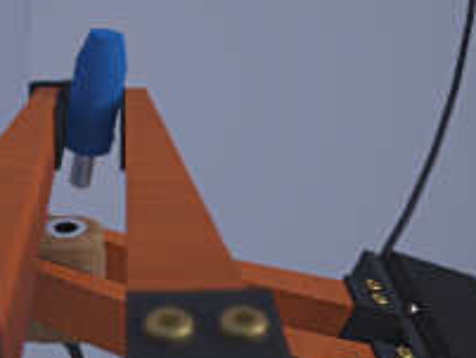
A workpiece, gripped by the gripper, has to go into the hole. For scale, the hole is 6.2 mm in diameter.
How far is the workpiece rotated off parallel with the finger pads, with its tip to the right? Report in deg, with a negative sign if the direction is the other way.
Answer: -11
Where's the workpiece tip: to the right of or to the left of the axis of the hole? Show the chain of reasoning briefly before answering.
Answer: Tip at [79, 185], hole at [65, 227]
Gap along the axis ≈ 11.8 mm
Pushed straight in, it lands at [80, 226]
Its miss has a component of 14.3 px to the right
Scale that way ≈ 3.92 px/mm
Offset = 14.3 / 3.92 = 3.6 mm
Final answer: right
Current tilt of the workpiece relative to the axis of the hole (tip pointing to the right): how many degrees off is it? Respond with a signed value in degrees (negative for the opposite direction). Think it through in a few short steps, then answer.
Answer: Tip at [79, 185]
30 mm back along its center line: [100, 72]
If it were straight, that would be at [76, 68]
The difference has a component of 23.3 px to the right
At about 4.29 px/mm, that's 23.3 / 4.29 = 5.4 mm
Its back end leans asin(5.4 / 30) = 10° that way, so its tip points to the left
Final answer: -10
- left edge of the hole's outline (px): [53, 228]
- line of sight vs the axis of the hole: 61°
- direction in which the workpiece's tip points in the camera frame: [-0.19, 0.93, 0.33]
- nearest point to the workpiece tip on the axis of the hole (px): [64, 186]
